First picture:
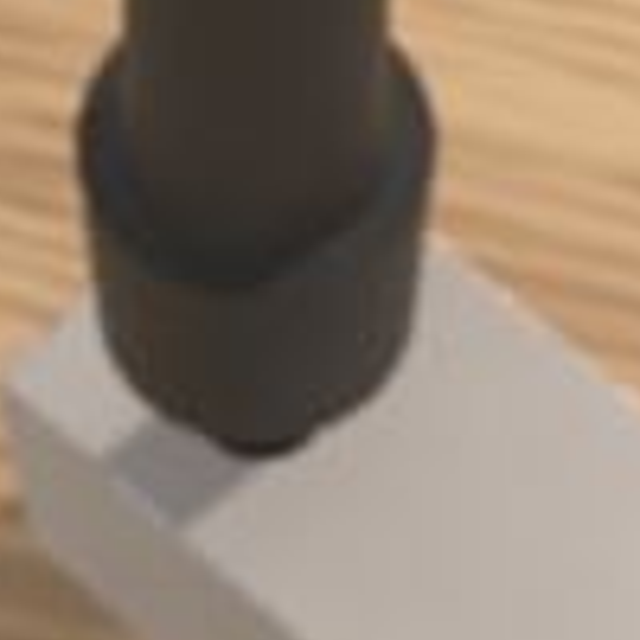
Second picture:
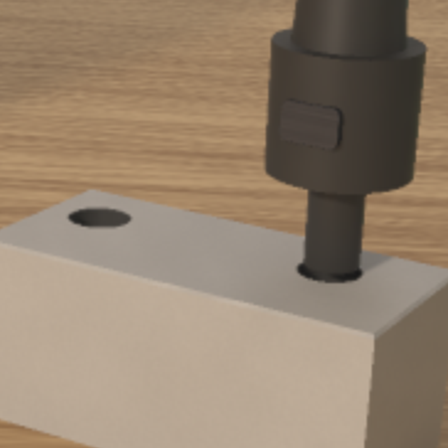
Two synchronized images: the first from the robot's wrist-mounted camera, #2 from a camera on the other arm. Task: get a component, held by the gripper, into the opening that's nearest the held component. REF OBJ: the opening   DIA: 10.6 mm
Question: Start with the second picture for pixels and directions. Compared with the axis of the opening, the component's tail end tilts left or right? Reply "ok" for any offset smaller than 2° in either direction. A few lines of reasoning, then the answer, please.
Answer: Lower end at x=331, y=264
30 mm back along its center line: x=346, y=79
If it were straight, that would be at x=346, y=79
The difference has a component of 0.9 px left
At about 6.53 px/mm, that's 0.9 / 6.53 = 0.1 mm
Its tail end leans asin(0.1 / 30) = 0° that way
Final answer: ok
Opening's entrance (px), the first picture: x=260, y=400
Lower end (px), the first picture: x=256, y=400
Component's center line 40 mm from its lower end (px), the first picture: x=256, y=97
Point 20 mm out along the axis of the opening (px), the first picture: x=259, y=268
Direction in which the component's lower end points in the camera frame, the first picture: [0.00, 0.32, 0.95]
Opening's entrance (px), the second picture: x=329, y=271
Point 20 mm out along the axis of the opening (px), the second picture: x=339, y=149
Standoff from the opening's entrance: 0.9 mm
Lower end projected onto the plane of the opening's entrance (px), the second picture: x=331, y=270
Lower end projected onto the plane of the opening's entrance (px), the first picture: x=256, y=405
